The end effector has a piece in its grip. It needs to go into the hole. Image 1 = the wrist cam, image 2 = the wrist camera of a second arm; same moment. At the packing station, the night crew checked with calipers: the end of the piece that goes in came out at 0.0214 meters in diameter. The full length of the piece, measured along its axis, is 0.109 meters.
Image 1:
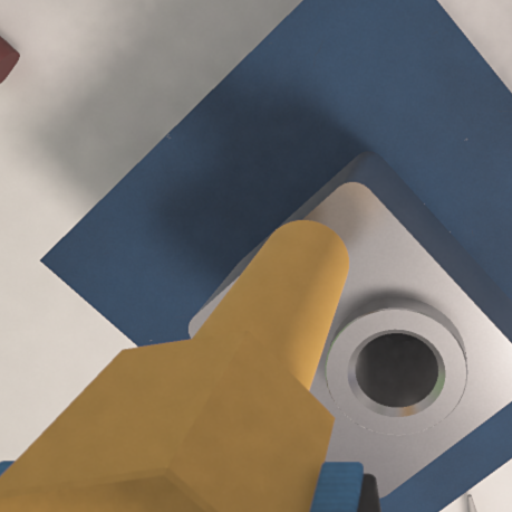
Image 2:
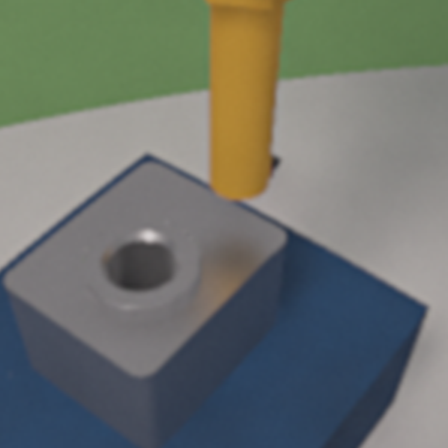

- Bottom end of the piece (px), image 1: x=306, y=261
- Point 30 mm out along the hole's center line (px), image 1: x=390, y=432
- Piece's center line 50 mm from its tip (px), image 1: x=259, y=349
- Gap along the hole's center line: 12 mm

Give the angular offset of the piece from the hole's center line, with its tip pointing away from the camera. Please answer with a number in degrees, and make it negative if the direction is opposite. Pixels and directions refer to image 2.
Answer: 0

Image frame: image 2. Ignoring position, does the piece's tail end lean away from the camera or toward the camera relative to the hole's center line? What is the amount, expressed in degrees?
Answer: 0°
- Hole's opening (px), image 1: x=396, y=374
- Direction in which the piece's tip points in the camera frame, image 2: [-0.03, 0.54, 0.84]
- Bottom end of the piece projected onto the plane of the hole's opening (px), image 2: x=238, y=204

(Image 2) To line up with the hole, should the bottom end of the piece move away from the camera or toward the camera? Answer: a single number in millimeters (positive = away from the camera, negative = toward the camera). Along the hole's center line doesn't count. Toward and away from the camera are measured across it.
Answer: -27

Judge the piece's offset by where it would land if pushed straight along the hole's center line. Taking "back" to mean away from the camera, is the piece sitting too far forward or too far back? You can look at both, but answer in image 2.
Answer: too far back
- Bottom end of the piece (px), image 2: x=239, y=179

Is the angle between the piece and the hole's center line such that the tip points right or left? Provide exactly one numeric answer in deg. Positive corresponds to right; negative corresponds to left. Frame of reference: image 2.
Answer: 0
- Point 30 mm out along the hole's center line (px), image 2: x=135, y=196
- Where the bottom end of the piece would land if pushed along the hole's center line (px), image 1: x=314, y=247
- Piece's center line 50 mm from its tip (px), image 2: x=244, y=60
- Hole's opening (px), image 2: x=141, y=261

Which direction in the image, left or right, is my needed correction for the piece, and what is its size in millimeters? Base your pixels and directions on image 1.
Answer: Right, 31 mm

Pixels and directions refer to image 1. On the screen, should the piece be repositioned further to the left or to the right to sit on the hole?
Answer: It should be repositioned further to the right.
